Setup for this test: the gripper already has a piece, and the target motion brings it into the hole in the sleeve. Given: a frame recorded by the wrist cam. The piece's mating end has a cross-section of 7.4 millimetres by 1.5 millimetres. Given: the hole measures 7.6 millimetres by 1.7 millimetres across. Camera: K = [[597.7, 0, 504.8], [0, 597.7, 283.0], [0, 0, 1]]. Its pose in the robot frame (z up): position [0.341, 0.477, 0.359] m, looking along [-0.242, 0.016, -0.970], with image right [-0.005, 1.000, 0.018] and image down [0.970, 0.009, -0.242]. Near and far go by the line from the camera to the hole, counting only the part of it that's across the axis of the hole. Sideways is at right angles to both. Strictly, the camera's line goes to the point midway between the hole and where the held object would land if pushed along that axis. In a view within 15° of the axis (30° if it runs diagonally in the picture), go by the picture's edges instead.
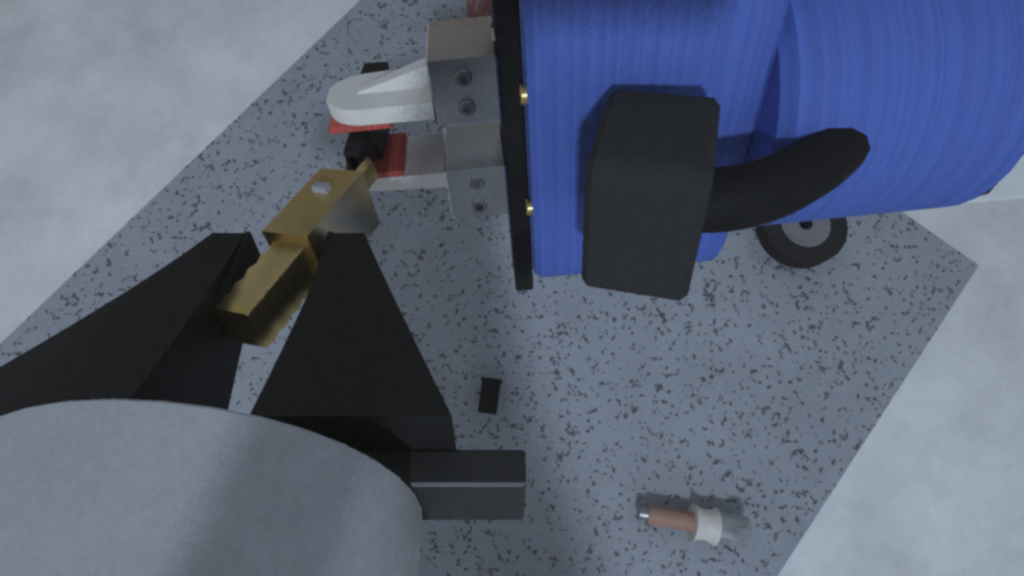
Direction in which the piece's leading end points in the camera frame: [0.31, -0.68, 0.66]

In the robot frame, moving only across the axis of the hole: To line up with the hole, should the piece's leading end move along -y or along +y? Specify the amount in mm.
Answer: -y, 4.6 mm
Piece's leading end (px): (373, 169)

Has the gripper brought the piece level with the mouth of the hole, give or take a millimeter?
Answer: Yes

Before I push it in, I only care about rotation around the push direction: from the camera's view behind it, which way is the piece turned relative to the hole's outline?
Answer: Counterclockwise
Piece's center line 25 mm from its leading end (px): (323, 229)

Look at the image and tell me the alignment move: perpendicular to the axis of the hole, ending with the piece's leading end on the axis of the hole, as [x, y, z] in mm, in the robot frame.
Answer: [0.2, -4.6, -0.3]
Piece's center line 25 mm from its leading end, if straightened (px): (357, 234)

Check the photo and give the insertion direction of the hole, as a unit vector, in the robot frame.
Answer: [-0.87, 0.00, -0.50]

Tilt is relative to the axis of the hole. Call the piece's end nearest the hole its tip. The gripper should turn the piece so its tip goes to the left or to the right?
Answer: So the tip goes to the left.

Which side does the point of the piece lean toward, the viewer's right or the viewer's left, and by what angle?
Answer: The viewer's right, 17°

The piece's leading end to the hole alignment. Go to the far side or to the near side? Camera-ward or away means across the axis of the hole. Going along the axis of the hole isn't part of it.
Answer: Far side

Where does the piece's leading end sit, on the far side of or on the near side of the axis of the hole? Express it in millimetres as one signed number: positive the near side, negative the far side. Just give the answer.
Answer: 2.0
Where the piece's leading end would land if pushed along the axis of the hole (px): (373, 167)
